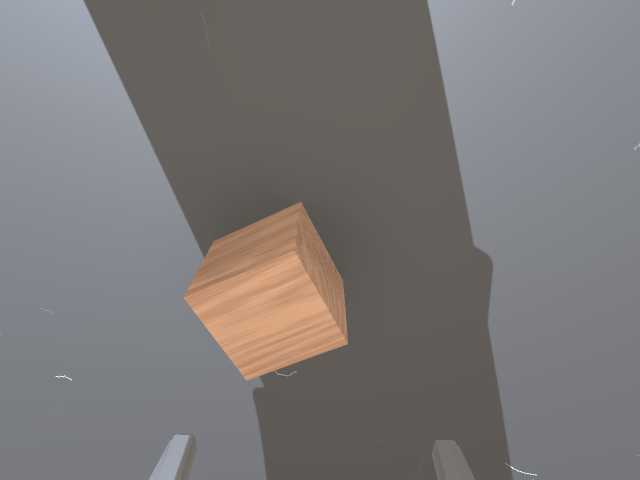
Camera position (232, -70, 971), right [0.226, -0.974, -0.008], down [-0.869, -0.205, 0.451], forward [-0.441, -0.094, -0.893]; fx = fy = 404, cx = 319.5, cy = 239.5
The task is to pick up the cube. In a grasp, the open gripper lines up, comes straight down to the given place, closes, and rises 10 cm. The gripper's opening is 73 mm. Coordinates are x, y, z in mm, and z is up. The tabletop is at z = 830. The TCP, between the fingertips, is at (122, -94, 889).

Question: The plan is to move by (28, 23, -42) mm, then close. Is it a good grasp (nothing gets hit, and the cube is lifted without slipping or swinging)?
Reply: Yes.

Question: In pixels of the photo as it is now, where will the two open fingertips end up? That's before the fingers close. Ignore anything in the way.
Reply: (171, 278) and (371, 283)

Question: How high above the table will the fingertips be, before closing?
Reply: 17 mm

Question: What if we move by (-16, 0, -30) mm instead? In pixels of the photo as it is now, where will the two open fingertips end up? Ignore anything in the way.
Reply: (214, 401) and (399, 405)

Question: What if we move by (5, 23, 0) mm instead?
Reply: (121, 419) and (366, 424)

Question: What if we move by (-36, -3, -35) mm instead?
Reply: (218, 424) and (389, 428)

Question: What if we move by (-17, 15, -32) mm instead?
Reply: (177, 391) and (362, 395)

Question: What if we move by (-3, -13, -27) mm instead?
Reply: (251, 387) and (446, 391)
